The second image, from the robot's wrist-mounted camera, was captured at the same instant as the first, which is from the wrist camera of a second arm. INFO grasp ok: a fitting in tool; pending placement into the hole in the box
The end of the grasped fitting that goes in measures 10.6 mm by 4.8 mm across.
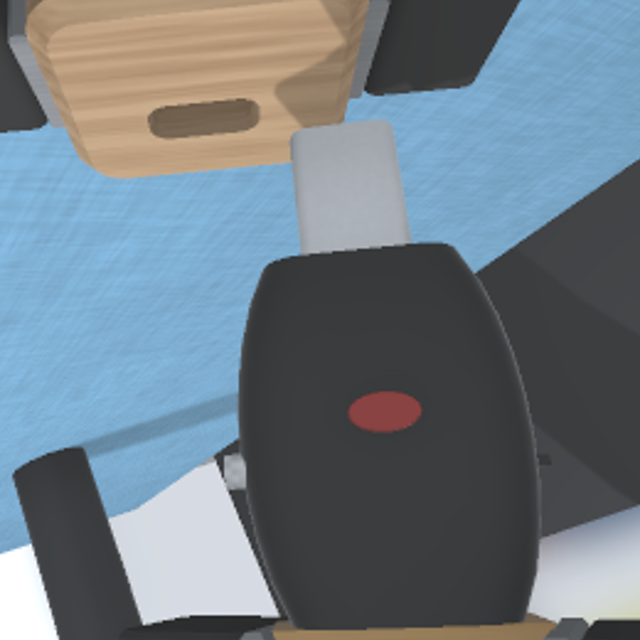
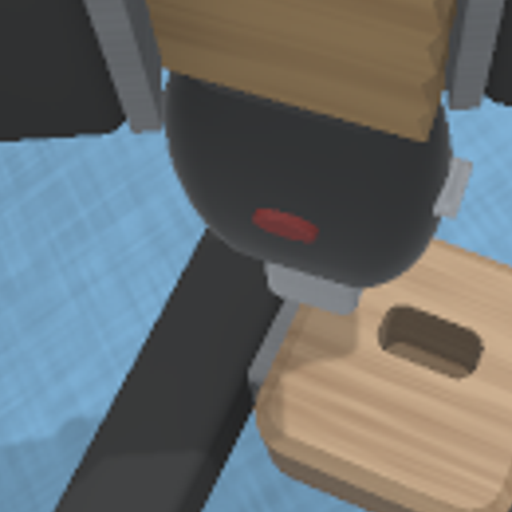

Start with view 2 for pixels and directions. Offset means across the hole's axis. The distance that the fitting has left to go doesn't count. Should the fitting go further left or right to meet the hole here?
right

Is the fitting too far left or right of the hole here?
left

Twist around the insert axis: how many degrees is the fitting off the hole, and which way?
5°, counterclockwise

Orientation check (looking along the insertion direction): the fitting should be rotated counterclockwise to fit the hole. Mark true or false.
False

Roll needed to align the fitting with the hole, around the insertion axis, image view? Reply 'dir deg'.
cw 5

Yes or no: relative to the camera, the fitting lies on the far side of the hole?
Yes

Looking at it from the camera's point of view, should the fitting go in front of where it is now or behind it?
front

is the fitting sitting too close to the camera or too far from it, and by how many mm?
too far from the camera, 5.7 mm

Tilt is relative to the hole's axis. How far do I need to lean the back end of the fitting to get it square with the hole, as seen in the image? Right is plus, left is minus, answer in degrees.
-2°

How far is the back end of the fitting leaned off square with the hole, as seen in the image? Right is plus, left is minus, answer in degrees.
2°

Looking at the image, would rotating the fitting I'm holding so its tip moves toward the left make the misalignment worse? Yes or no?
Yes
